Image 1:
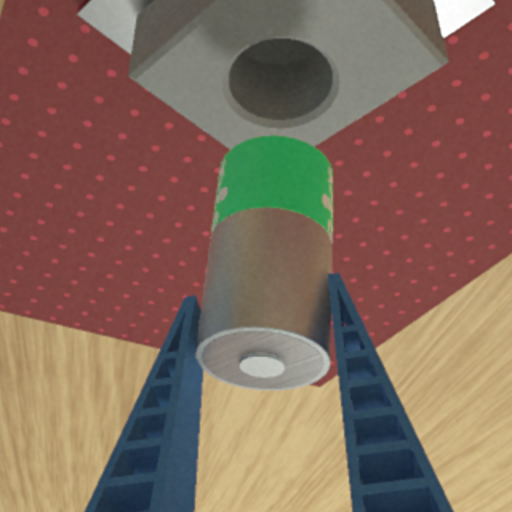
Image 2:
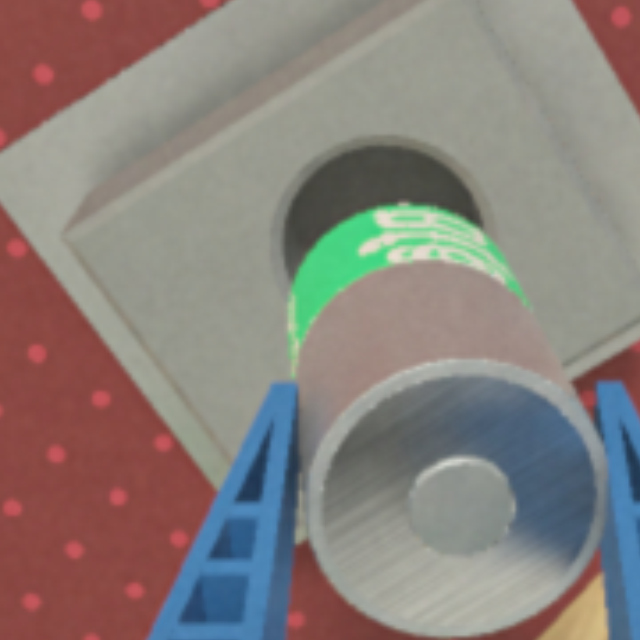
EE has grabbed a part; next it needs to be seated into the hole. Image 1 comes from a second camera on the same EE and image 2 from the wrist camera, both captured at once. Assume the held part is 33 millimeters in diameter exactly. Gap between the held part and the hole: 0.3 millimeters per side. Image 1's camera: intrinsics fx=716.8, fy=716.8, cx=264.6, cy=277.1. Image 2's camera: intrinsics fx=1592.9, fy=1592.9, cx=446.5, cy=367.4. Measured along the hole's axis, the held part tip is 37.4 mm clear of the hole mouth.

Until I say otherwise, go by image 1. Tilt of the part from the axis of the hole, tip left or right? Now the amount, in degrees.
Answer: Right, 4.1°
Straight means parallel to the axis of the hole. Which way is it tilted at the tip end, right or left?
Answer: right
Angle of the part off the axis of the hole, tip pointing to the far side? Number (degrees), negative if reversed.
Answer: 0.6
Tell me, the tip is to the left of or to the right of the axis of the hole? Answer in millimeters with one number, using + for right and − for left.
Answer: -2.0
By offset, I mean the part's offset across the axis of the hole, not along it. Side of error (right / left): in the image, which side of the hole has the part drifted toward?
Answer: Left
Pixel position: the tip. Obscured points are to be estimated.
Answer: (276, 175)
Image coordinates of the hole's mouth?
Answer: (280, 85)
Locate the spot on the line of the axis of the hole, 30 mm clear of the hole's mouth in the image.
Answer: (282, 155)
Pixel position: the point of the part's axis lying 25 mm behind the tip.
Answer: (271, 244)
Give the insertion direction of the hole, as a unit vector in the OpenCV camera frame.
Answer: [-0.01, -0.83, 0.55]
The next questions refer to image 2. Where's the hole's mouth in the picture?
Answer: (384, 248)
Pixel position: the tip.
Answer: (403, 316)
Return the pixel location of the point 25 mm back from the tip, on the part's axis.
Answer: (423, 381)
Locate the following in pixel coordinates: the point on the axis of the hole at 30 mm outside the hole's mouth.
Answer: (388, 303)
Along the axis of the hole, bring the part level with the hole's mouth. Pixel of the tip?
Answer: (396, 246)
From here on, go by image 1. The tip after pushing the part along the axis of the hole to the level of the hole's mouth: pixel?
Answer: (274, 87)
